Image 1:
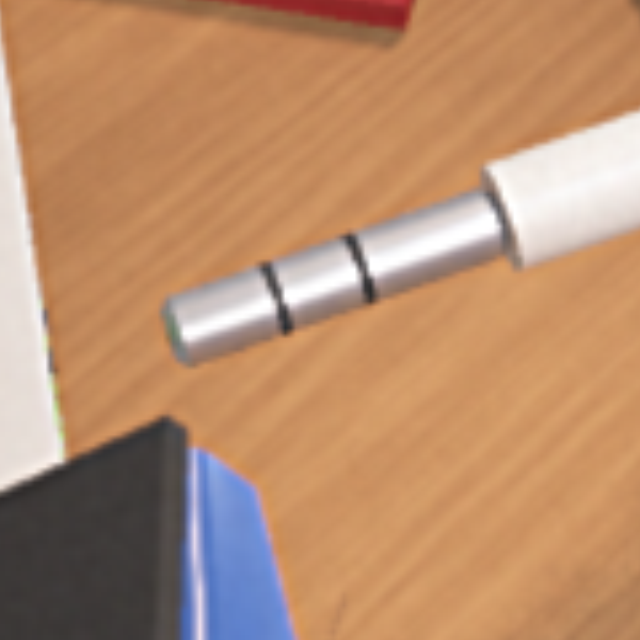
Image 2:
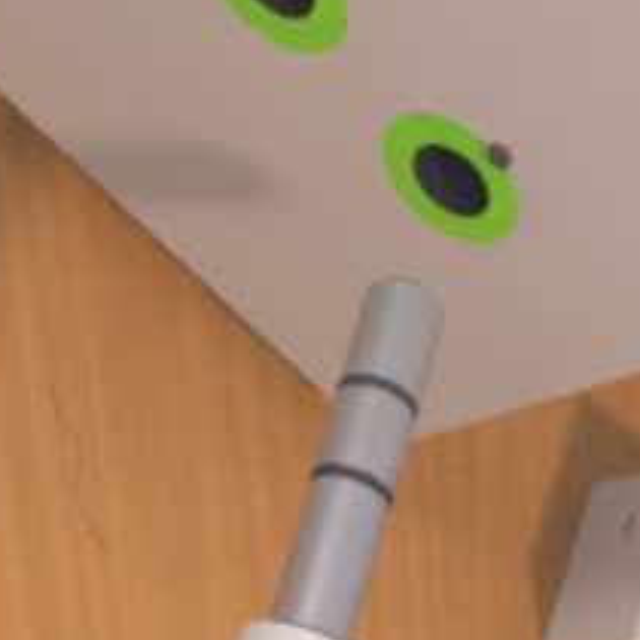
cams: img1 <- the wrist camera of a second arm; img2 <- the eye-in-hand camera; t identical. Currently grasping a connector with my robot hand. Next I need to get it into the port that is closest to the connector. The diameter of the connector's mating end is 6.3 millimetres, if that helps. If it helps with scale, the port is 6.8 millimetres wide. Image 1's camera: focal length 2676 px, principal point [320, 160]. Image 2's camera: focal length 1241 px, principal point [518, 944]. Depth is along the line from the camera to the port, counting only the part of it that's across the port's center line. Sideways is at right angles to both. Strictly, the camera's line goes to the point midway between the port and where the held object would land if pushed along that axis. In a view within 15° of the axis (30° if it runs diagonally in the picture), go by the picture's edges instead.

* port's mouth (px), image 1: [50, 367]
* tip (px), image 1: [168, 336]
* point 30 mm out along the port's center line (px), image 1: [404, 311]
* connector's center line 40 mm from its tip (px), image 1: [608, 181]
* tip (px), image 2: [408, 296]
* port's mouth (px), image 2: [451, 181]
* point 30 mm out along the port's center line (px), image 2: [280, 499]
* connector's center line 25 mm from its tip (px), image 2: [322, 591]
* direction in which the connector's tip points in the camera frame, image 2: [0.24, -0.96, 0.16]
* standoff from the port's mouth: 10 mm
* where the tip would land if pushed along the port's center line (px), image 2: [462, 194]
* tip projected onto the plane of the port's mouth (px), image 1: [48, 355]
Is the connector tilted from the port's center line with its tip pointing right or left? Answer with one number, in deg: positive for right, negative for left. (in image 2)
-10.1
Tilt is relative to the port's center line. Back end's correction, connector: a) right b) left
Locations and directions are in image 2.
b
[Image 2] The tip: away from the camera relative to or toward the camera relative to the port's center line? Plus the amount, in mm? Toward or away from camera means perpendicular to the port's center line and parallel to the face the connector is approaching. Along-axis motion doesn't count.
0 mm
